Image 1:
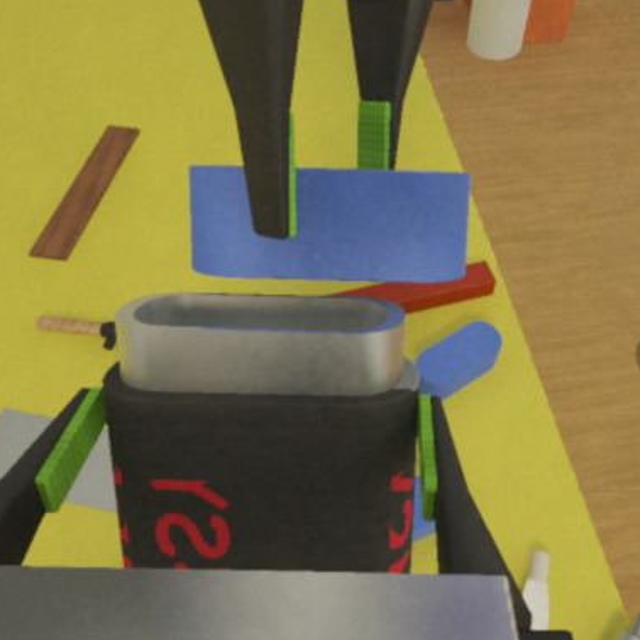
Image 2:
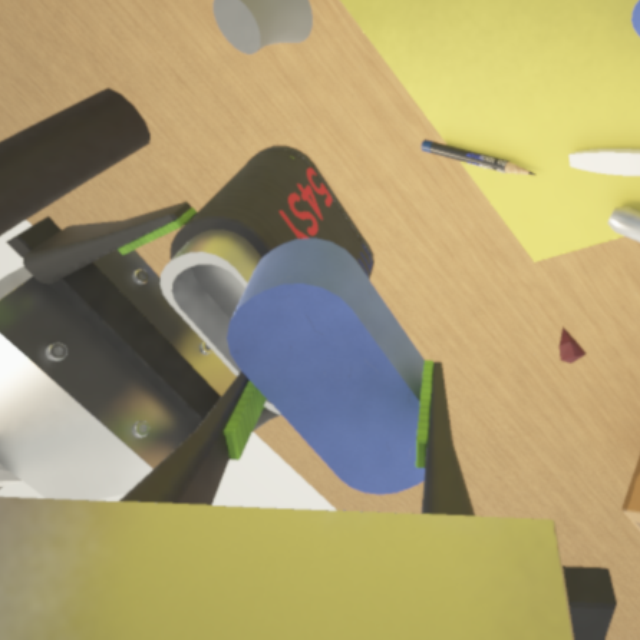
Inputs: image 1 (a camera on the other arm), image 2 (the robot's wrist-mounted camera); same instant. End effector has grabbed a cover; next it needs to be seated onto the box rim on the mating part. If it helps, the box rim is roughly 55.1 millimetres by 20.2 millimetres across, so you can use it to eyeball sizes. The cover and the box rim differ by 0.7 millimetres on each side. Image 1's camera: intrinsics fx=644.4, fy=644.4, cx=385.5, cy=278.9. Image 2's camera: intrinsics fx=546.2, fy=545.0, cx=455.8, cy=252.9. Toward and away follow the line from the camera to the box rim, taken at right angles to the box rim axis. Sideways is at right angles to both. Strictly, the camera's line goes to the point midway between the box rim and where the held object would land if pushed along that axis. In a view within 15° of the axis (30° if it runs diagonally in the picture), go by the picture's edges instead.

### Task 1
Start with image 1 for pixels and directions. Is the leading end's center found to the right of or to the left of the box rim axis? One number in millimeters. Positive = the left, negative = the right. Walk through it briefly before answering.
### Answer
Leading end at [330, 269], box rim at [262, 311]
Gap along the axis ≈ 1.7 mm
Pushed straight on, it lands at [330, 276]
Its miss has a component of 67.4 px to the right
Scale that way ≈ 4.78 px/mm
Offset = 67.4 / 4.78 = 14.1 mm
Answer: -14.1

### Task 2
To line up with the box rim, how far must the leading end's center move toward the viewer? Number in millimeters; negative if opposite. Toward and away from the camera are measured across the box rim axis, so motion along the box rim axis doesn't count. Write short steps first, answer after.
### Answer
Image 1: leading end at [330, 269], box rim at [262, 311]
Image 2: leading end at [350, 341], box rim at [249, 341]
Let g be the gap along the axis, d the offset away from image 1's camera, and s the offset to the right in image 1
s ≈ 14.1 mm
In image 1 it looks 8.9 mm out along the axis: 0.94 g + 0.35 d - 0.02 s = 8.9
In image 2 it looks -9.4 mm out along the axis: 0.66 g - 0.69 d + 0.31 s = -9.4
Solving: g = 1.7 mm, d = 21.6 mm
Answer: 21.6

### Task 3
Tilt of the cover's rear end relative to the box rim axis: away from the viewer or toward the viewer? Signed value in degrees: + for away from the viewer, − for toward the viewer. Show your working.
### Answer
If it were straight, the cover would be seen about 73° from end-on
It's seen about 80° from end-on
Its rear end leans 80 - 73 = 7° away from the viewer, so its leading end points toward the viewer
Answer: 7

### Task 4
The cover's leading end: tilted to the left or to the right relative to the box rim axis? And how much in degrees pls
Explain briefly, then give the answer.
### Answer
Leading end at [330, 269]
20 mm back along its center line: [331, 180]
If it were straight, that would be at [330, 181]
The difference has a component of 1.5 px to the right
At about 4.55 px/mm, that's 1.5 / 4.55 = 0.3 mm
Its rear end leans asin(0.3 / 20) = 1° that way, so its leading end points to the left
Answer: 1° left

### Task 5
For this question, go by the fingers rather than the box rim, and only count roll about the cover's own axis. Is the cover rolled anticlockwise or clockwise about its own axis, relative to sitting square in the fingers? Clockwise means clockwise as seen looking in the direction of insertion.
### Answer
anticlockwise
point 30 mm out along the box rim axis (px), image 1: [257, 154]
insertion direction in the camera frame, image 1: [-0.03, 0.95, 0.30]
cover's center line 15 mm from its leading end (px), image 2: [347, 378]
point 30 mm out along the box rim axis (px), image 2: [203, 429]
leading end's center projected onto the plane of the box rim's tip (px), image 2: [351, 337]

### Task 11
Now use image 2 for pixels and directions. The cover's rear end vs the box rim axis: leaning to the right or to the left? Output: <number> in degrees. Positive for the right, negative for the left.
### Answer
4

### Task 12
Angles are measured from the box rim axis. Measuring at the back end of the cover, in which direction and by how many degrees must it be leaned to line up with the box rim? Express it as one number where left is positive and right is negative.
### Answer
+4°
